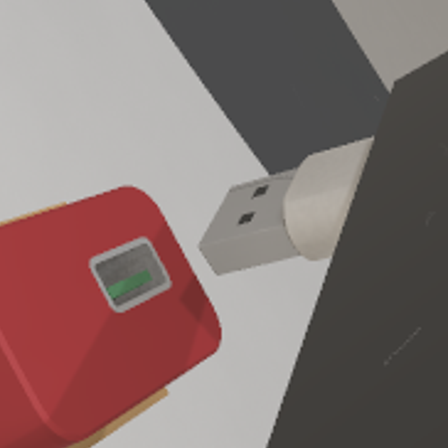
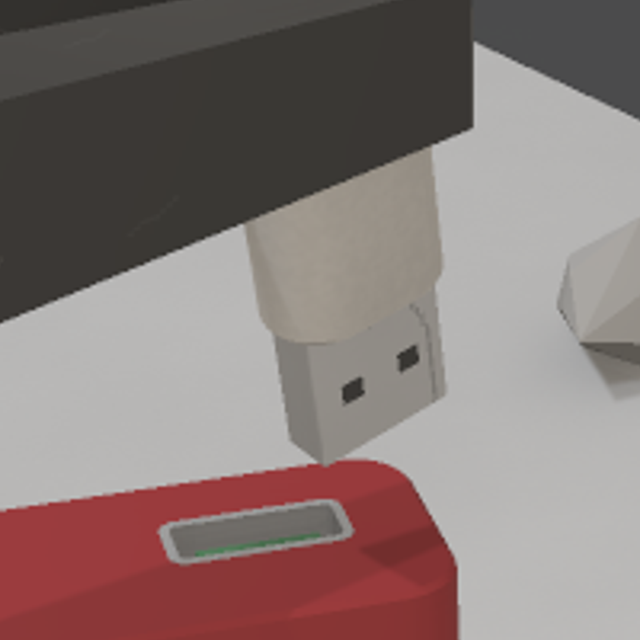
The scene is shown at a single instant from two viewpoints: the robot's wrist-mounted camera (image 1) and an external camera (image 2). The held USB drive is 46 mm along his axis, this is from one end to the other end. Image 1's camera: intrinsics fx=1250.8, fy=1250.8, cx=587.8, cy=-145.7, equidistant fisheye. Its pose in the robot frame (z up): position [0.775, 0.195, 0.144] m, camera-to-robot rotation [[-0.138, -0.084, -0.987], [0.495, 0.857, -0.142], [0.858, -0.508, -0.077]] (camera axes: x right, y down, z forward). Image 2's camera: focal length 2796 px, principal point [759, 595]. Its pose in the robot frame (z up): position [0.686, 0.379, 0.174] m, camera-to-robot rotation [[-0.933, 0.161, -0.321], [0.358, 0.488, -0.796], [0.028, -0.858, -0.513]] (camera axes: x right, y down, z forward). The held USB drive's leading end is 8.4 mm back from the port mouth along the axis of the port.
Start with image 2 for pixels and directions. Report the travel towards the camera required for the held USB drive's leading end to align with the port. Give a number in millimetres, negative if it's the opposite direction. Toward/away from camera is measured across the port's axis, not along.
+1.5
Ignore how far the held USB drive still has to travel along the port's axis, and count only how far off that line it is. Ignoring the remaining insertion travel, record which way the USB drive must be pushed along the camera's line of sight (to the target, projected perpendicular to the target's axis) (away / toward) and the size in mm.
Toward, 1.5 mm
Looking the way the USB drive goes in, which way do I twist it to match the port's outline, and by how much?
Clockwise, 24°
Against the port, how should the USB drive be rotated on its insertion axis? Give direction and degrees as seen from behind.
Clockwise 24°
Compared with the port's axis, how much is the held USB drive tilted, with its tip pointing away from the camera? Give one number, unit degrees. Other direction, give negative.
+13
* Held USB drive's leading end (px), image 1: [223, 230]
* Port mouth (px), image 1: [131, 273]
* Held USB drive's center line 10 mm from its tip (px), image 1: [294, 211]
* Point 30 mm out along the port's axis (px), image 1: [347, 157]
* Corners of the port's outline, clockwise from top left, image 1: [92, 265], [146, 242], [167, 281], [115, 307]
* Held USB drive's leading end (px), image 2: [369, 419]
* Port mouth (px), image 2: [256, 531]
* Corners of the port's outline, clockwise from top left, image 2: [167, 528], [329, 503], [345, 534], [180, 560]
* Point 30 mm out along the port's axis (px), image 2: [229, 164]
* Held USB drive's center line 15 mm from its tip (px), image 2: [348, 260]
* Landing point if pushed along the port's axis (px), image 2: [374, 515]
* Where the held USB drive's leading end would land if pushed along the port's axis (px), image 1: [169, 259]
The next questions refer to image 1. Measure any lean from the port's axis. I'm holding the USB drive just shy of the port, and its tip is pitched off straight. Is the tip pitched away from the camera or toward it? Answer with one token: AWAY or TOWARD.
AWAY
